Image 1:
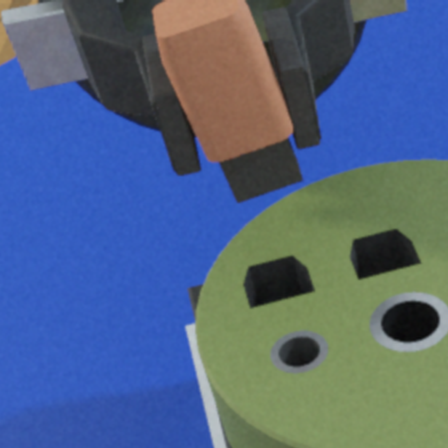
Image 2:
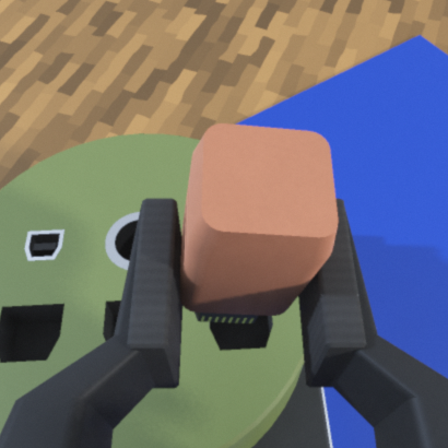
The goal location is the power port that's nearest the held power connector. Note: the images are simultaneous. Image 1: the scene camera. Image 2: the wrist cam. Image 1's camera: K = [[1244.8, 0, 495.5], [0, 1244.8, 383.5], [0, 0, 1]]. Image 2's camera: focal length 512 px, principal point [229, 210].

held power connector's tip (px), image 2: [225, 288]
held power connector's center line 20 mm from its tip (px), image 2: [241, 249]
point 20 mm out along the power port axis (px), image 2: [242, 286]
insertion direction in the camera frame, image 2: [0.01, 0.57, 0.82]
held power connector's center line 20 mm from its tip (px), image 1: [235, 104]
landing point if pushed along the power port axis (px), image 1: [288, 265]
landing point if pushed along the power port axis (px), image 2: [227, 337]
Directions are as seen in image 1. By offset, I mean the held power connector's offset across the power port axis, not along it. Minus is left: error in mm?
3.6 mm
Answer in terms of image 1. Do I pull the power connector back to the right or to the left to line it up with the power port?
left
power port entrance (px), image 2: [240, 320]
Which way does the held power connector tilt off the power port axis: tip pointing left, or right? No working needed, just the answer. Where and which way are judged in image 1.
right
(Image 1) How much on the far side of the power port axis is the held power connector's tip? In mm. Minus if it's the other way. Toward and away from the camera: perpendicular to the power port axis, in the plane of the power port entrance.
4.4
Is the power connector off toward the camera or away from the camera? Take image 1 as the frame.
away from the camera
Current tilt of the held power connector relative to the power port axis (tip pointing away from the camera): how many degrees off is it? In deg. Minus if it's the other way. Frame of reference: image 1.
-6
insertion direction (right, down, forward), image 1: [0.05, 0.66, 0.75]
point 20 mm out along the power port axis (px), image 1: [261, 219]
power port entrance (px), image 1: [276, 280]
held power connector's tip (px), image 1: [266, 176]
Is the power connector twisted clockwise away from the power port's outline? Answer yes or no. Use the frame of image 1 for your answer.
Yes
